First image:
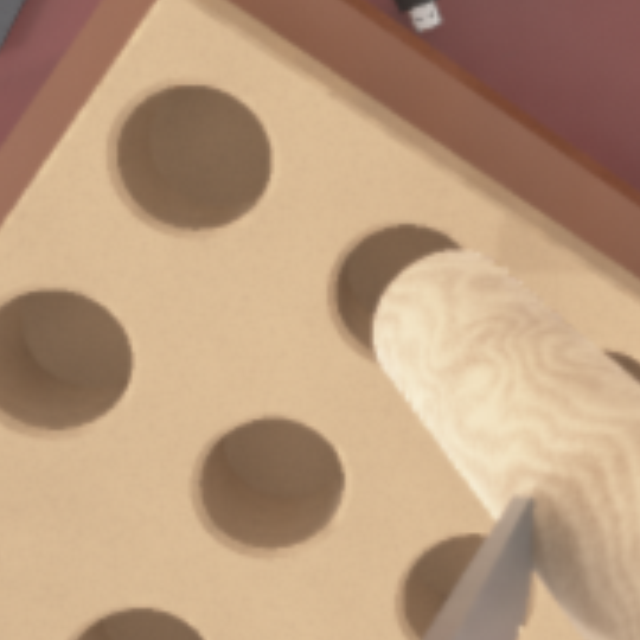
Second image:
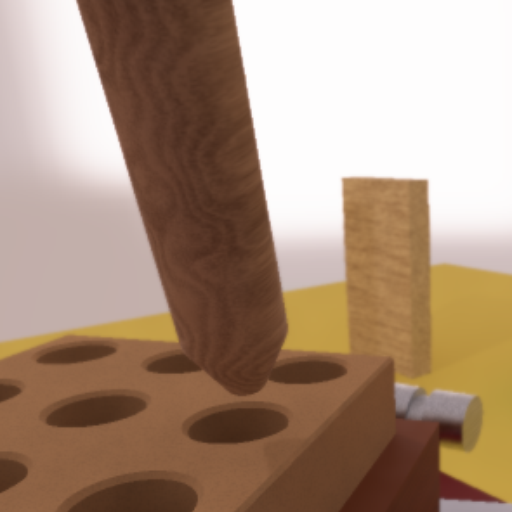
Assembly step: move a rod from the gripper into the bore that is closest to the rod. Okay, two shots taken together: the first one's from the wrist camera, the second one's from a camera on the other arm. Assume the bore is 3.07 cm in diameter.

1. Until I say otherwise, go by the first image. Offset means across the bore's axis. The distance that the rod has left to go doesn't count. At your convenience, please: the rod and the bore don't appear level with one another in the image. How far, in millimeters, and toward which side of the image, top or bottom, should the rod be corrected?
Toward the bottom, 3 mm

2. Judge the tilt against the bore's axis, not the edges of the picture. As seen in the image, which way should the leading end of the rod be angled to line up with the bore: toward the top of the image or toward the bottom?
bottom

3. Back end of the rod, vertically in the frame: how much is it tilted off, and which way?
7°, down

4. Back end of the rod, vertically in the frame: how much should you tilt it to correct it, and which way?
7°, up

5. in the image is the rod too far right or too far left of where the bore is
too far right

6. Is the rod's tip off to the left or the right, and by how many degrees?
The left, 18°
